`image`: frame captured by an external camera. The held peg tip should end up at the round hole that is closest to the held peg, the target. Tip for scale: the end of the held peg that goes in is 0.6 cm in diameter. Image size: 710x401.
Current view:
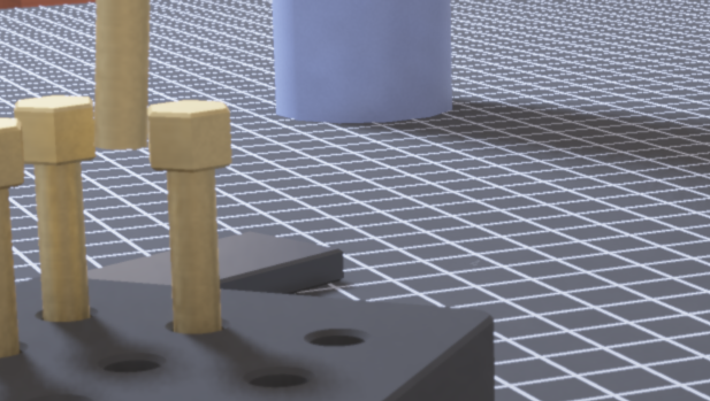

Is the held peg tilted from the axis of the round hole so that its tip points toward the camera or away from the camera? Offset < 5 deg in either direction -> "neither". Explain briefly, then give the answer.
If it were straight, the held peg would be seen about 80° from end-on
It's seen about 81° from end-on
Its rear end leans 81 - 80 = 1° away from the camera, so its tip points toward the camera
=> neither
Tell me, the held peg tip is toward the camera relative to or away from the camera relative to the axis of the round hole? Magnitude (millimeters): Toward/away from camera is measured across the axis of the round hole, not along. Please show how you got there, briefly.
Tip at (120, 146), round hole at (131, 362)
Gap along the axis ≈ 26.3 mm
Pushed straight in, it lands at (132, 369)
Its miss has a component of 7.3 px toward the camera
Scale that way ≈ 2.4 px/mm
Offset = 7.3 / 2.4 = 3.0 mm
=> 3.0 mm toward
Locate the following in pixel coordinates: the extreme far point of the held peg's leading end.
(120, 142)
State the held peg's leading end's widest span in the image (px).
53
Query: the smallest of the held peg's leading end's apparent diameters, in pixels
8
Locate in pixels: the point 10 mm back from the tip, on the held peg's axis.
(122, 57)
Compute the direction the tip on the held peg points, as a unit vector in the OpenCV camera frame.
[-0.03, 0.98, 0.21]
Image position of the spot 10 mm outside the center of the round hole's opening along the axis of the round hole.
(127, 280)
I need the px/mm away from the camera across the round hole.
2.4
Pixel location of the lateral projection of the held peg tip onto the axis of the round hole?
(120, 141)
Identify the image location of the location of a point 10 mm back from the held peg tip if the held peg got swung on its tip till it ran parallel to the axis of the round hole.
(116, 57)
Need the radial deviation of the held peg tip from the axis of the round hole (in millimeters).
3.0
